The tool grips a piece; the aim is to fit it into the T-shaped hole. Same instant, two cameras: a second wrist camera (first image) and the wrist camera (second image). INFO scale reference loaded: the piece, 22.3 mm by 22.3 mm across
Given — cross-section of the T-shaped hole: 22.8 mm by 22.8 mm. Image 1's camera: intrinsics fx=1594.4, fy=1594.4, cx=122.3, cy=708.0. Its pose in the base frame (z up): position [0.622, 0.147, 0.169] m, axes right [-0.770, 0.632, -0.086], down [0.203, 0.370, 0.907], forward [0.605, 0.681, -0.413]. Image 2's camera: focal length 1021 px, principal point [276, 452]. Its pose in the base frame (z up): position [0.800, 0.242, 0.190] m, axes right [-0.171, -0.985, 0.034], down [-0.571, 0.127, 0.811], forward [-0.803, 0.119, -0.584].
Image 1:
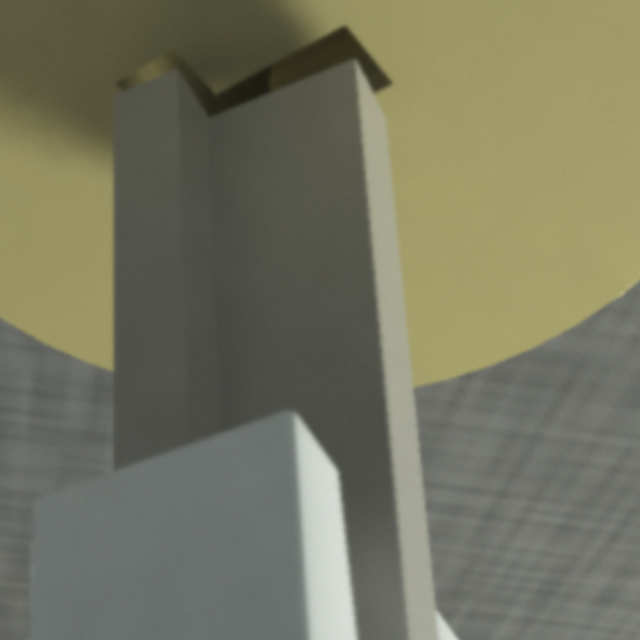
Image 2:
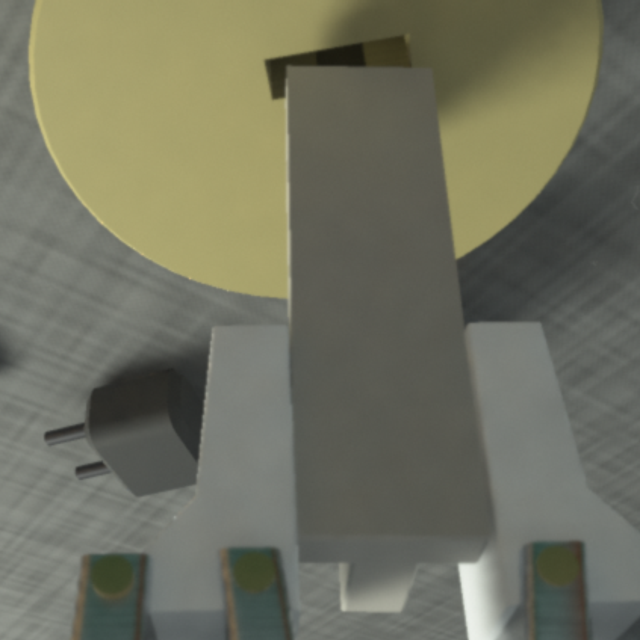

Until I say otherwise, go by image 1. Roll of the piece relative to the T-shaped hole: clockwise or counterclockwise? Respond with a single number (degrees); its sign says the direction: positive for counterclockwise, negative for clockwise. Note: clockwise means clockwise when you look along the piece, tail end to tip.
-11

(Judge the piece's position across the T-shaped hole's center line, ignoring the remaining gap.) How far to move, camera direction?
0.9 mm away from the camera.

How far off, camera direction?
0.9 mm too close to the camera.

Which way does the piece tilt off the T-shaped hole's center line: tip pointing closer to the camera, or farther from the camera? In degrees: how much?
1° farther

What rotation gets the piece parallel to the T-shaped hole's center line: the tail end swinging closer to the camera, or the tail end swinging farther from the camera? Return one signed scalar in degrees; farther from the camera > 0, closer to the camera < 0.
1
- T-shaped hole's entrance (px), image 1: [272, 105]
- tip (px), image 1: [264, 127]
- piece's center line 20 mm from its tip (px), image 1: [273, 285]
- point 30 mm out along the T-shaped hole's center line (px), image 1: [257, 346]
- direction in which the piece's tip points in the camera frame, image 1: [0.00, -0.90, 0.43]
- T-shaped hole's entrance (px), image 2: [344, 108]
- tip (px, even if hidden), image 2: [353, 122]
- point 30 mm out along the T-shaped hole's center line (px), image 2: [359, 232]
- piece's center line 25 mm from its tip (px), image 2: [360, 237]
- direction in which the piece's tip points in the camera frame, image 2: [-0.01, -0.86, 0.51]
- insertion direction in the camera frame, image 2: [-0.03, -0.81, 0.58]
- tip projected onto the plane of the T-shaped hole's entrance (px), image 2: [351, 107]
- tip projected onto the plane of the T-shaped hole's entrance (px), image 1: [266, 98]

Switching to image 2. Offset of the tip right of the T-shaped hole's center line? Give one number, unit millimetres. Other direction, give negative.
1.1

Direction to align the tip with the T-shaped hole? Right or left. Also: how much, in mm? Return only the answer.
1.1 mm left
